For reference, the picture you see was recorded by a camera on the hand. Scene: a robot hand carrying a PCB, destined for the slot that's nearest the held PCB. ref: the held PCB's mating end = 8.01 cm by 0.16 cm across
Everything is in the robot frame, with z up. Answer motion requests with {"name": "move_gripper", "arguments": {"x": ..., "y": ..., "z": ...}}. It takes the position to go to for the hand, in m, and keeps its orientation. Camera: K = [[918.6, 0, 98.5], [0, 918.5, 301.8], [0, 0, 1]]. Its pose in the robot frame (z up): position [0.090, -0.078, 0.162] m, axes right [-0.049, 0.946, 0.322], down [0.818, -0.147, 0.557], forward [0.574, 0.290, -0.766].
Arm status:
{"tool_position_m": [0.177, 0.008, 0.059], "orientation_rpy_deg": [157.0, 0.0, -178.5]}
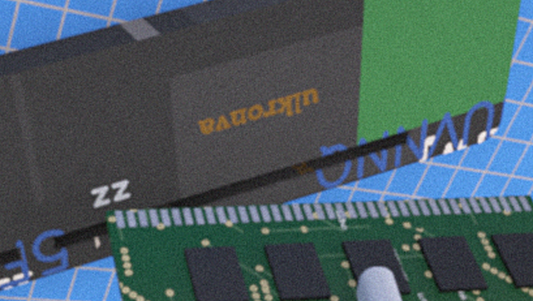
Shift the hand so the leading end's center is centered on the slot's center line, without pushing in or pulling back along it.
{"name": "move_gripper", "arguments": {"x": 0.189, "y": 0.006, "z": 0.059}}
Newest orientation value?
[157.0, 0.0, -178.5]
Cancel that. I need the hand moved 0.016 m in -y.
{"name": "move_gripper", "arguments": {"x": 0.177, "y": -0.008, "z": 0.059}}
